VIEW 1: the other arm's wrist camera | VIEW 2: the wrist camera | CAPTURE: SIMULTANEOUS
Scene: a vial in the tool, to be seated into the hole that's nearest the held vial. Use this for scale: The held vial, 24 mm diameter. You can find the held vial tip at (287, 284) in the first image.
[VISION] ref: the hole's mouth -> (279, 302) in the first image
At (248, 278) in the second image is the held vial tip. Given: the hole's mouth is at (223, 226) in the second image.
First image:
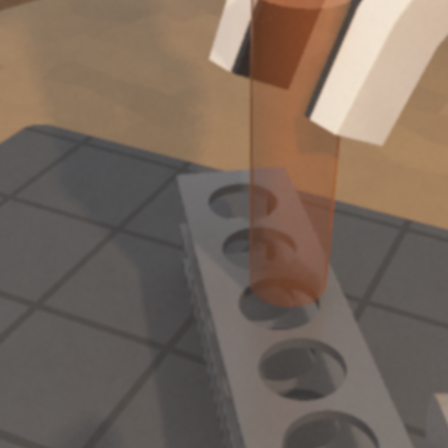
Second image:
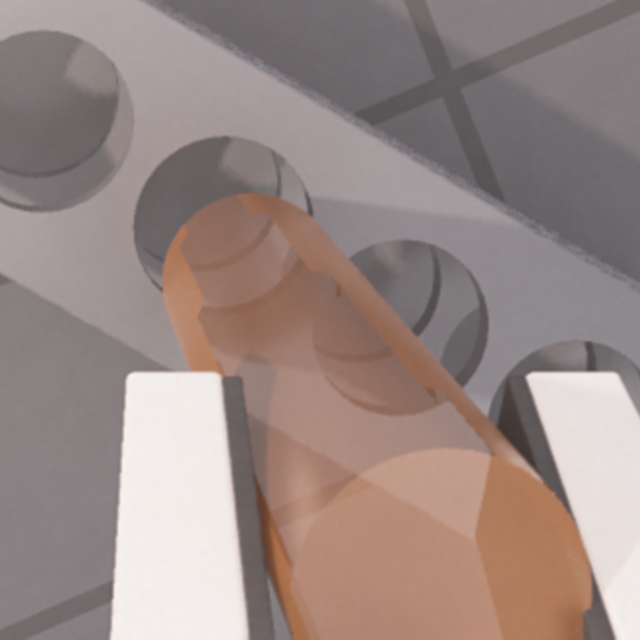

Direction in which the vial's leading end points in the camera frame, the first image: [-0.06, 0.72, 0.69]
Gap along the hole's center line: 0.002 m
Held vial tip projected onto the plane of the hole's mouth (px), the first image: (287, 288)
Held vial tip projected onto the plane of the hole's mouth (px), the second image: (246, 274)
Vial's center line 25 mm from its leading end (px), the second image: (284, 338)
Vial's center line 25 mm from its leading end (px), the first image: (291, 217)

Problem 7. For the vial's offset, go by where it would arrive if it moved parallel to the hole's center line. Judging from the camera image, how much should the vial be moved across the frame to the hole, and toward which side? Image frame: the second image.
3 mm toward the left

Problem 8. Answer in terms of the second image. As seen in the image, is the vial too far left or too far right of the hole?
Too far right

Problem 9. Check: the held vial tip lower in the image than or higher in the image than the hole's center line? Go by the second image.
Lower

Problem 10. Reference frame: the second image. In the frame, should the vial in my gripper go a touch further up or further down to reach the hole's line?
up
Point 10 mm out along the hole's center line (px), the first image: (280, 277)
